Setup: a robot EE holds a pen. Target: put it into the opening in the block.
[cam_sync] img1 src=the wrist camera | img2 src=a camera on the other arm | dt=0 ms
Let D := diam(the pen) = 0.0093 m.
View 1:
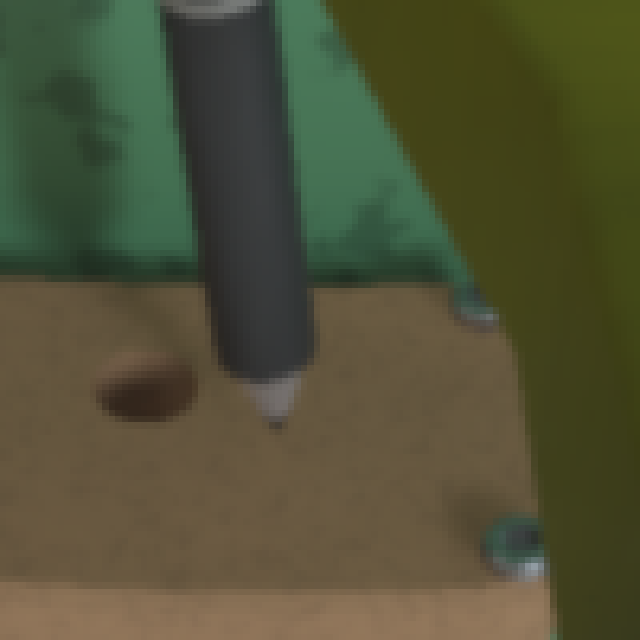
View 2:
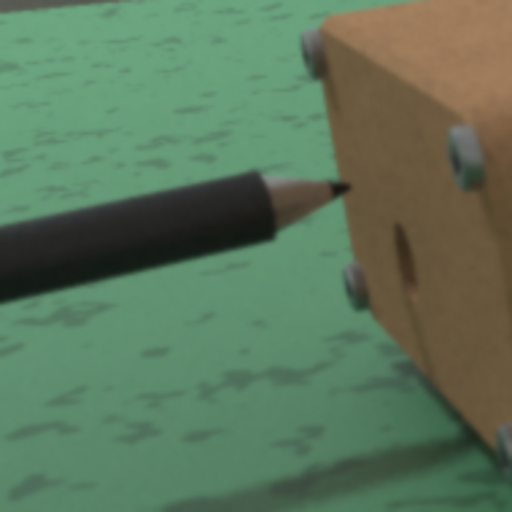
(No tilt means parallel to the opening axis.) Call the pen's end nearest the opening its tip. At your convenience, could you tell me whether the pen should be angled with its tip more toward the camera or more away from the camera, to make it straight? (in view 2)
Toward
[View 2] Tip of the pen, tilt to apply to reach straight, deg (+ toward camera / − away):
6.8°
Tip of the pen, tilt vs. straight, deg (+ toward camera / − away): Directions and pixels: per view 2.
-6.8°
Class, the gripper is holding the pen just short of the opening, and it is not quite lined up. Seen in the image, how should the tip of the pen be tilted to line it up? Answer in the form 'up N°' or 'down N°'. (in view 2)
down 1.7°
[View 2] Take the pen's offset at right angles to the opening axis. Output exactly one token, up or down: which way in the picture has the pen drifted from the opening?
up
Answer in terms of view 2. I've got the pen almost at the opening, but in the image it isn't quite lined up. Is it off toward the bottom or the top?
top
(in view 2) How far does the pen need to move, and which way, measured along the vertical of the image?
10.8 mm toward the bottom
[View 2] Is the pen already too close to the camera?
No
